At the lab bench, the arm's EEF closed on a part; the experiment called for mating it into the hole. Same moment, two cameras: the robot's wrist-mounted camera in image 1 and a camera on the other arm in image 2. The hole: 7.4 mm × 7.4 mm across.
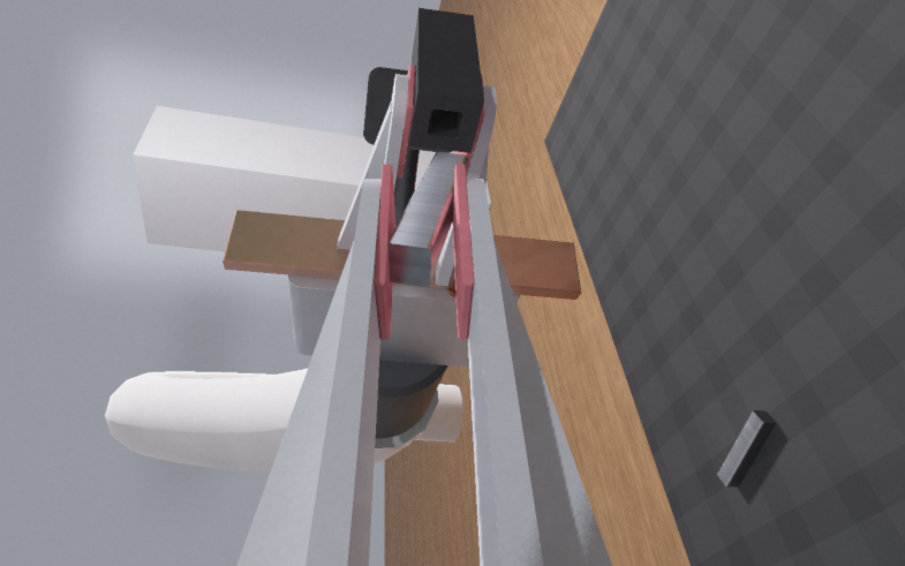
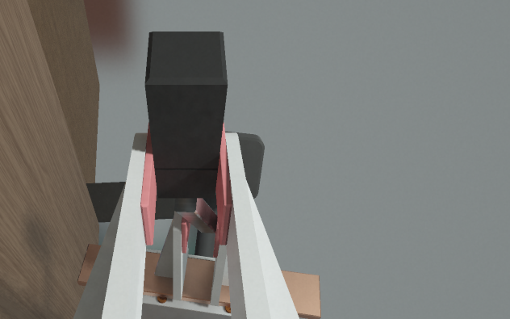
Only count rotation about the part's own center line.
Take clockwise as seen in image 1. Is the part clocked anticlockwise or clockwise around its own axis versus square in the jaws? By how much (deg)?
2° clockwise
